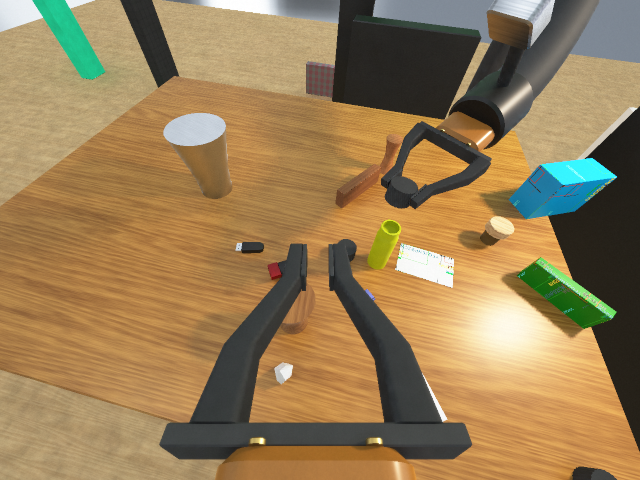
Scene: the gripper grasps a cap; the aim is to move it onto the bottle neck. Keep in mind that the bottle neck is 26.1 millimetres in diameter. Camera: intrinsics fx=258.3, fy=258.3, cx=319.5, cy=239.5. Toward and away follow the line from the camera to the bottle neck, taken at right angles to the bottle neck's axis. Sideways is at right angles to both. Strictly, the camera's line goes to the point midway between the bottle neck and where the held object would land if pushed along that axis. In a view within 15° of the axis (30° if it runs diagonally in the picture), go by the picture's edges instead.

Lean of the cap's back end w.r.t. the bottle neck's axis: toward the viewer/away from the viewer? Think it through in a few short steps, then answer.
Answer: Lower end at (397, 199)
20 mm back along its center line: (404, 185)
If it were straight, that would be at (402, 186)
The difference has a component of 1.4 px away from the viewer
At about 0.6 px/mm, that's 1.4 / 0.6 = 2.3 mm
Its back end leans asin(2.3 / 20) = 7° that way, so its lower end points toward the viewer
Answer: Away

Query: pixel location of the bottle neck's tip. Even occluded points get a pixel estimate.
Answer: (391, 227)

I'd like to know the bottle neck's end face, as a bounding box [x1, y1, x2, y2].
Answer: [381, 219, 400, 234]

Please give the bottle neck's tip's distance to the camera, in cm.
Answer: 35.0 cm

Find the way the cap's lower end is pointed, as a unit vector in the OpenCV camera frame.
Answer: [-0.14, 0.64, 0.75]

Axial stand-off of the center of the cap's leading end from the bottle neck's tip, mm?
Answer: 48.3 mm

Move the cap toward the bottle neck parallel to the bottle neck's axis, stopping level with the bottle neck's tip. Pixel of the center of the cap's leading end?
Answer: (386, 225)
